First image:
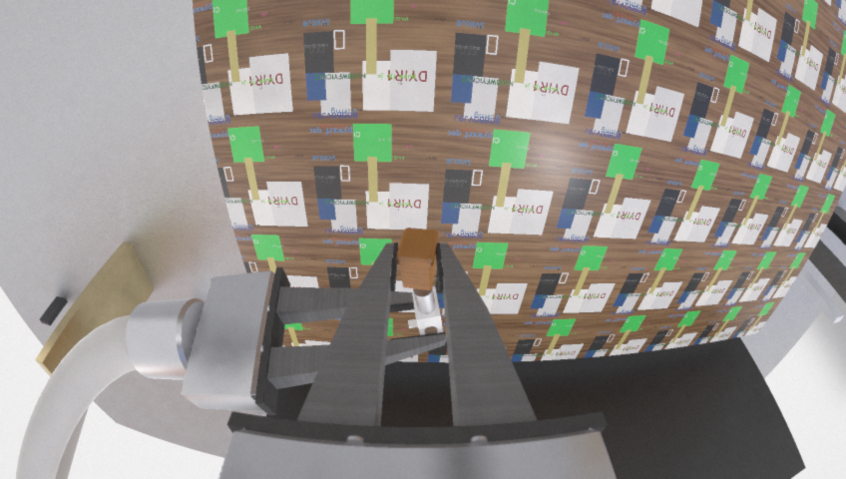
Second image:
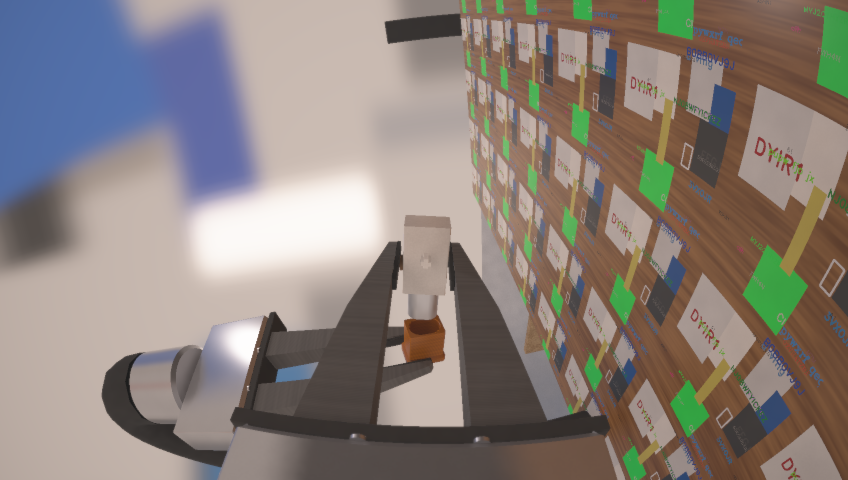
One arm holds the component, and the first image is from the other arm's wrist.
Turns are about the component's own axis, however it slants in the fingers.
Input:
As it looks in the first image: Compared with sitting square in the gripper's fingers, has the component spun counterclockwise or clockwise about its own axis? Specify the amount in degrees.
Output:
0 degrees
